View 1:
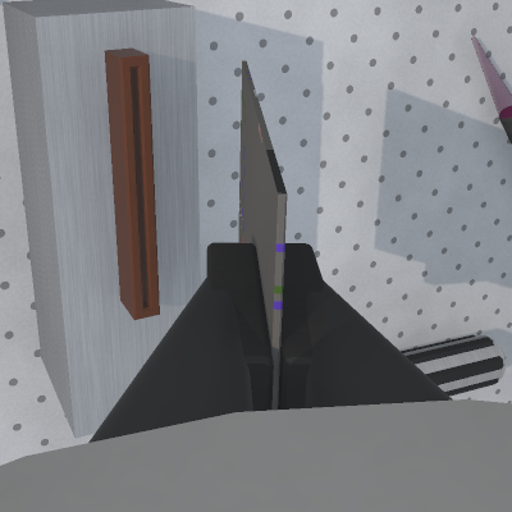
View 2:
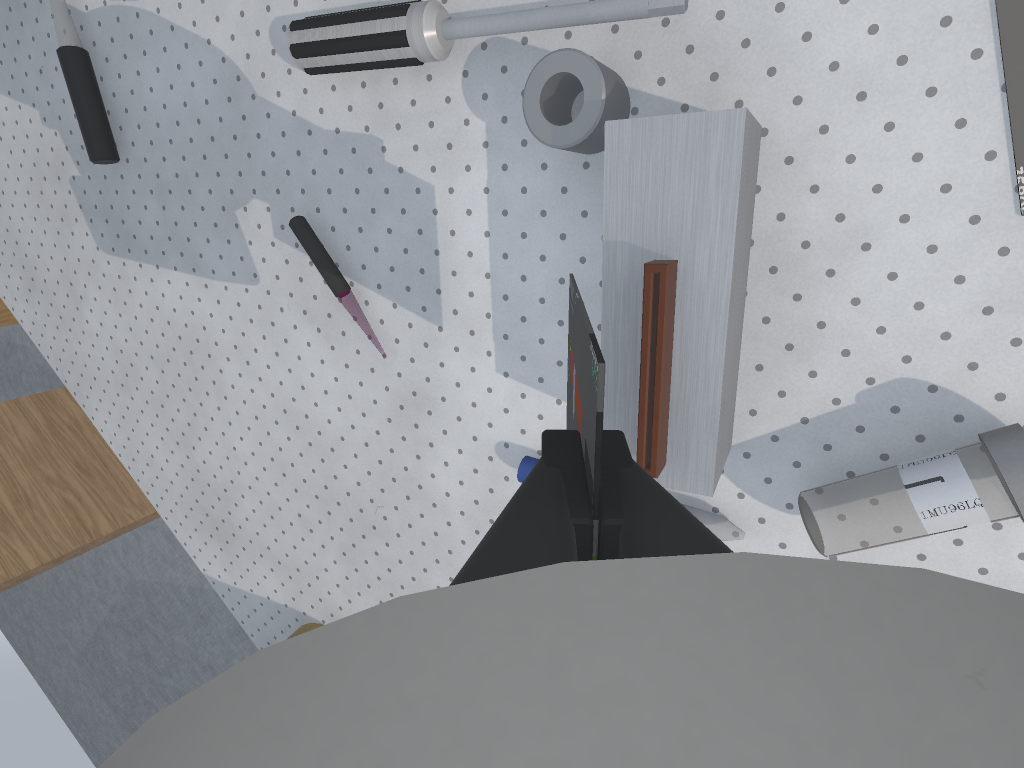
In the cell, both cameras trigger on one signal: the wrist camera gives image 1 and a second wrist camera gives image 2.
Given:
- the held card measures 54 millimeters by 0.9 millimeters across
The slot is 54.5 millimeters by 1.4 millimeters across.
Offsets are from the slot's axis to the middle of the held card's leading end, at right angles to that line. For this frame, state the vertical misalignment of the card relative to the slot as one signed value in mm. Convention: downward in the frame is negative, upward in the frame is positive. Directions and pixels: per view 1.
+0.7 mm
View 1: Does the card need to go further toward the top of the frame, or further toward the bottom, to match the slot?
Further toward the bottom
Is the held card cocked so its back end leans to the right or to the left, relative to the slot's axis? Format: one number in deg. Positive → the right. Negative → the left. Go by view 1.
-24.7
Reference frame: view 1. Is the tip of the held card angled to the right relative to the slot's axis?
Yes
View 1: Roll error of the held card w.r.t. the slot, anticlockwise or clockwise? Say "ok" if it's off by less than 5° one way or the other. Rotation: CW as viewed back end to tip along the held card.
ok
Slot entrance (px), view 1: [141, 196]
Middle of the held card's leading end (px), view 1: [241, 182]
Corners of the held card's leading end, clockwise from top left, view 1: [242, 67], [246, 67], [241, 287], [237, 287]
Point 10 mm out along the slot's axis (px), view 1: [158, 211]
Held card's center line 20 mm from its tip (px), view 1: [245, 214]
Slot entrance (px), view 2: [650, 376]
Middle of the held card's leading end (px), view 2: [569, 370]
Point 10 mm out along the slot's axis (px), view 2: [640, 387]
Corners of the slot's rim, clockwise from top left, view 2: [652, 277], [658, 277], [649, 466], [644, 465]
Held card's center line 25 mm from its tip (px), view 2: [573, 401]
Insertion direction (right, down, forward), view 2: [0.45, -0.28, 0.85]
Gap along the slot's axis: 2.3 mm
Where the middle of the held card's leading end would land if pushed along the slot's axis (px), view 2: [572, 368]
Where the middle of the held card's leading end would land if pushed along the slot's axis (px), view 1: [237, 179]
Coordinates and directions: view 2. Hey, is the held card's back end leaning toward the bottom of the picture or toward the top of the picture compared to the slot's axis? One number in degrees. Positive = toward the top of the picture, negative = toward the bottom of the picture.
-0.5
